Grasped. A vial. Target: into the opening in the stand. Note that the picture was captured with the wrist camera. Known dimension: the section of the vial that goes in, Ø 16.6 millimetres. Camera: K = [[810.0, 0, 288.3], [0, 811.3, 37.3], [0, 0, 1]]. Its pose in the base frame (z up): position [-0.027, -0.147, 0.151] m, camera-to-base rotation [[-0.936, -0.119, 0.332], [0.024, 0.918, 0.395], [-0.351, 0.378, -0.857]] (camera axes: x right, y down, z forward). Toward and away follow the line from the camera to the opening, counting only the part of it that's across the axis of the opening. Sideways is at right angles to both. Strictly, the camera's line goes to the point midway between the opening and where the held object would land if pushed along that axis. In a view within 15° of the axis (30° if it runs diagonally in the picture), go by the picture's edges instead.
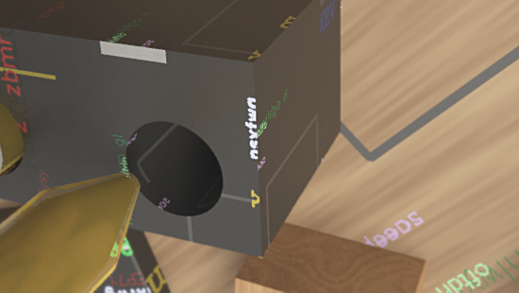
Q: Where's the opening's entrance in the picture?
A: (173, 169)
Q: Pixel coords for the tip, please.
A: (129, 182)
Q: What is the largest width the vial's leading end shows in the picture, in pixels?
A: 24 px
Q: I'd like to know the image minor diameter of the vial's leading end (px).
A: 16 px
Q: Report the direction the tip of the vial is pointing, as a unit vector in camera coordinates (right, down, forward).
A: [0.42, -0.39, 0.82]
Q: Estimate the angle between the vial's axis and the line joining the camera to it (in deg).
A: 50 deg
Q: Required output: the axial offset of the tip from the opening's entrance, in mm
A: 6 mm
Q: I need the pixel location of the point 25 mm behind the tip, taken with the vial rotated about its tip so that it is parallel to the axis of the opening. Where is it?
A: (38, 275)
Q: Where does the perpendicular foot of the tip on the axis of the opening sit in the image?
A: (156, 189)
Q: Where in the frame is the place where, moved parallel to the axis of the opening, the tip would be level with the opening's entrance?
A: (147, 163)
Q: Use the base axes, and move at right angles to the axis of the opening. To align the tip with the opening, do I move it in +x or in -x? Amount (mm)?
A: -x, 5 mm
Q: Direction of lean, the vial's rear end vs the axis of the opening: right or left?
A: left
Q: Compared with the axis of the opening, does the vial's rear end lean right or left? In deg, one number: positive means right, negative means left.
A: -2
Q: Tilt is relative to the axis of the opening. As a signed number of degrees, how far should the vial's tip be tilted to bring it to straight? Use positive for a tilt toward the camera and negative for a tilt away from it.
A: -4°
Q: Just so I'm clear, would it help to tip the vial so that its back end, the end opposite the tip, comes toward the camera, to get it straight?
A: Yes
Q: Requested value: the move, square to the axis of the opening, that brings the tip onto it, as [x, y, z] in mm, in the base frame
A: [-5.0, 0.2, 0.0]
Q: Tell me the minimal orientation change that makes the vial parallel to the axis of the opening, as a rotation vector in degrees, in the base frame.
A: [1, -4, 0]
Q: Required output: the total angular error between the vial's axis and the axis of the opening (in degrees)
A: 4 deg
